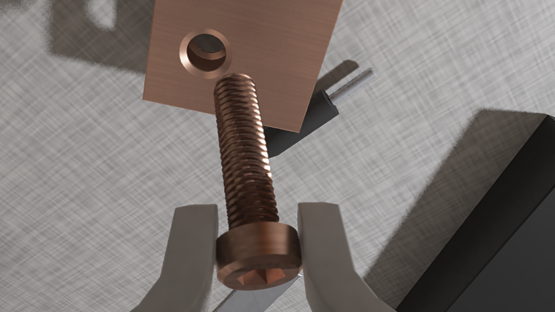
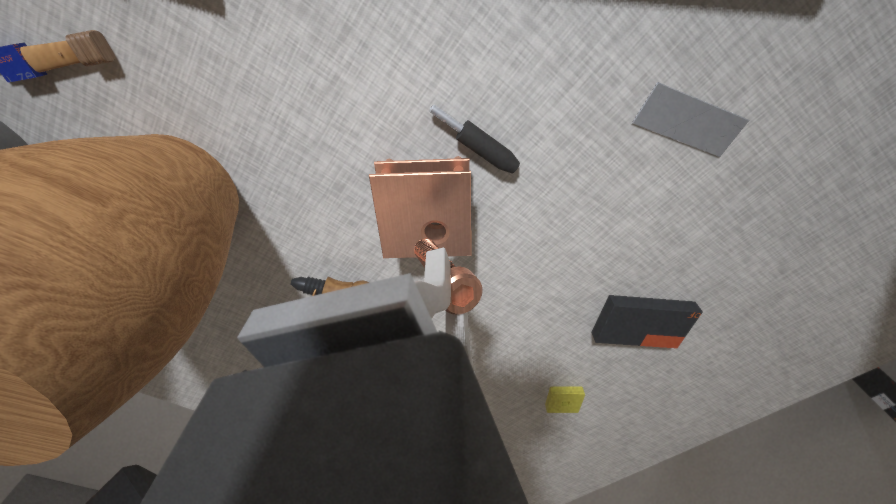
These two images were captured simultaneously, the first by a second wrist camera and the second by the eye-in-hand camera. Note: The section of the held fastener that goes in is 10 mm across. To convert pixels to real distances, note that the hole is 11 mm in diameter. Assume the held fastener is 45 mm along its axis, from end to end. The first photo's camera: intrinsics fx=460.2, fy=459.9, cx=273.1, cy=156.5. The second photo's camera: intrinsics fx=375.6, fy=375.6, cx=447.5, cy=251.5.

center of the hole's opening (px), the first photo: (206, 54)
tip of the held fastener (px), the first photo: (234, 87)
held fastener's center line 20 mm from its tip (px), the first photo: (244, 158)
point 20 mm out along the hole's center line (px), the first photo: (199, 84)
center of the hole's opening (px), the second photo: (435, 232)
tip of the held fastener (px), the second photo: (424, 248)
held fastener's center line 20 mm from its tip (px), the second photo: (438, 266)
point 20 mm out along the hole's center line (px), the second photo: (433, 256)
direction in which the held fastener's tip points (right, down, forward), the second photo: [-0.34, -0.36, 0.87]
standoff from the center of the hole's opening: 24.8 mm
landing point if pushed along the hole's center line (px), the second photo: (427, 219)
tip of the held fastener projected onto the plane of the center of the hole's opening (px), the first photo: (237, 49)

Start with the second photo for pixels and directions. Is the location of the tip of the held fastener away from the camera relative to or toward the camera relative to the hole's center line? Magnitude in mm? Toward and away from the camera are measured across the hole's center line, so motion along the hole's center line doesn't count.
7.5 mm toward

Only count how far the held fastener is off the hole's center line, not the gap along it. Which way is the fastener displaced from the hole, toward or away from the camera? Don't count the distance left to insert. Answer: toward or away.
toward

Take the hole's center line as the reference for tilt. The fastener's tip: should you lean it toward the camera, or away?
toward

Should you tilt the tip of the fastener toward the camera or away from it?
toward

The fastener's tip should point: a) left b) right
b

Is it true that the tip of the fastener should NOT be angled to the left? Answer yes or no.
yes
